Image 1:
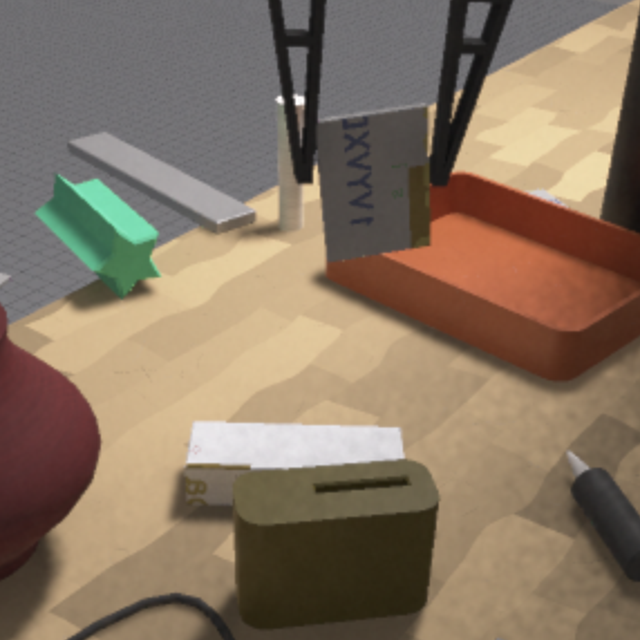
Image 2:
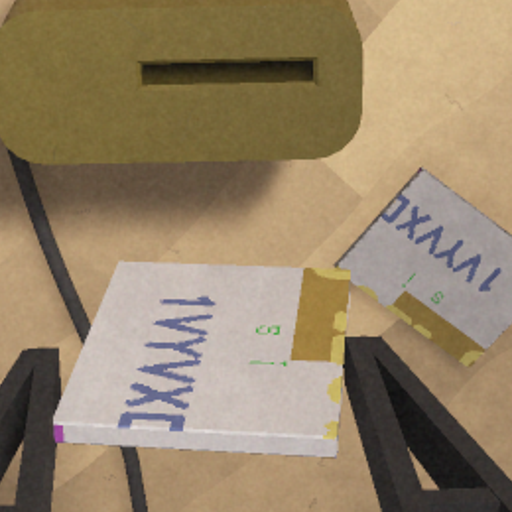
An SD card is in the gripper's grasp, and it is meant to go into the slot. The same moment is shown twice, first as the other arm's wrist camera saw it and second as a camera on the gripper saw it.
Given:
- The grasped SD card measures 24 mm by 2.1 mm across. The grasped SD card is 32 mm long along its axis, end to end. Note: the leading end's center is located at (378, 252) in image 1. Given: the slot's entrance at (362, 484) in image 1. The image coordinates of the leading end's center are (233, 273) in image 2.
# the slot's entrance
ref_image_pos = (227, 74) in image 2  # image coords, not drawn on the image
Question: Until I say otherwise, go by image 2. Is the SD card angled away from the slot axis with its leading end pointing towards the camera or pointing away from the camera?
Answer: Towards
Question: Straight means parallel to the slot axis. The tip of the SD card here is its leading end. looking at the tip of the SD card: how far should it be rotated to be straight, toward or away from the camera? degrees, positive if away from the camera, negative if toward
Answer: +2.0°
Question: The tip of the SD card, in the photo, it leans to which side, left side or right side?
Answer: right
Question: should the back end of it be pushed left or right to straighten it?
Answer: right
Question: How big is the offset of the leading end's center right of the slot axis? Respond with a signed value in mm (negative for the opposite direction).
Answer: 0.1
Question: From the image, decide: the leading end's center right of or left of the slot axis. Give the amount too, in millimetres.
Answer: Right, 0.1 mm
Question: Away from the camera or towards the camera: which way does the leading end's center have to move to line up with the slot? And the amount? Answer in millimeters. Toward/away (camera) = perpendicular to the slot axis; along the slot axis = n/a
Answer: Towards, 2.0 mm
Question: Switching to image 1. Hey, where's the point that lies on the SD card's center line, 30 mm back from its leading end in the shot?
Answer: (371, 122)
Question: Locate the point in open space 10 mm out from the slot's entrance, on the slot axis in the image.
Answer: (363, 453)
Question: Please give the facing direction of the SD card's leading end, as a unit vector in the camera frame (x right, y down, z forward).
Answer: [0.07, 0.72, 0.69]
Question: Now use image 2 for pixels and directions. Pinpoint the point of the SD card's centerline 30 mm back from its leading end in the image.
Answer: (195, 428)
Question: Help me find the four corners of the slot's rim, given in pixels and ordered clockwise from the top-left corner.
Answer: (140, 65), (313, 61), (313, 82), (141, 86)
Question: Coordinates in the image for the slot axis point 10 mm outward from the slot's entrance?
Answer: (227, 94)
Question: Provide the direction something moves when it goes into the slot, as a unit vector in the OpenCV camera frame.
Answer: [0.04, -0.36, 0.93]
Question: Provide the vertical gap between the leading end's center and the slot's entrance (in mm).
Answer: 67.3 mm
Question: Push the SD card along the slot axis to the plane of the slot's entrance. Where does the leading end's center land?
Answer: (227, 87)
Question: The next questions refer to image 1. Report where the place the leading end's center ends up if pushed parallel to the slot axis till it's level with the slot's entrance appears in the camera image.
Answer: (363, 489)
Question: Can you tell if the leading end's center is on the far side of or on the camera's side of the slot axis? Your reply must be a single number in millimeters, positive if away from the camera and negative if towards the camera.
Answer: -2.0
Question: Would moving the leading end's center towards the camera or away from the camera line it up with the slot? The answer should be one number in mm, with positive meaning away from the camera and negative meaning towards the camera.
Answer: 2.0
